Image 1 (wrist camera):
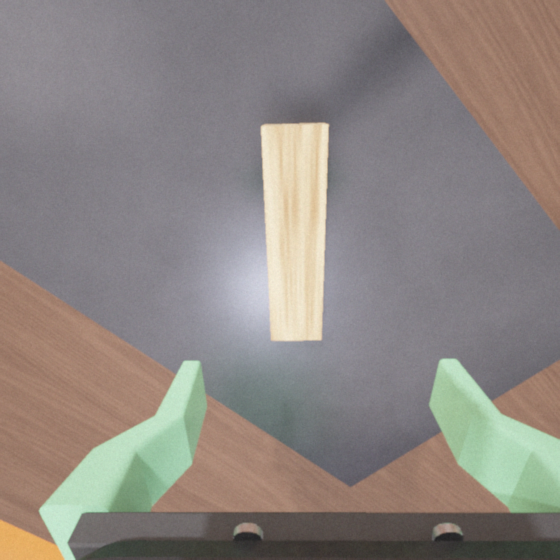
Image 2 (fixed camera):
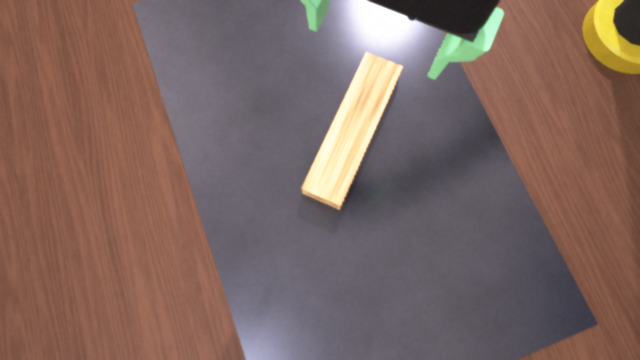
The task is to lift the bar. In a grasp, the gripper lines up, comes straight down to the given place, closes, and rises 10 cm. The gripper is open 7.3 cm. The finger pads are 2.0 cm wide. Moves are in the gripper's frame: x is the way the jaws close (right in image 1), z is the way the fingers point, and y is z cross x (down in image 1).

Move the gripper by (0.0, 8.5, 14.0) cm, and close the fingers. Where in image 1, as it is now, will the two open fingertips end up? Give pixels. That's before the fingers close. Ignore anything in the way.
(252, 340) and (345, 339)

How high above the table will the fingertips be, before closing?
1.3 cm

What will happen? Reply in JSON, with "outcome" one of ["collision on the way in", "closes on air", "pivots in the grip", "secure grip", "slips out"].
{"outcome": "secure grip"}
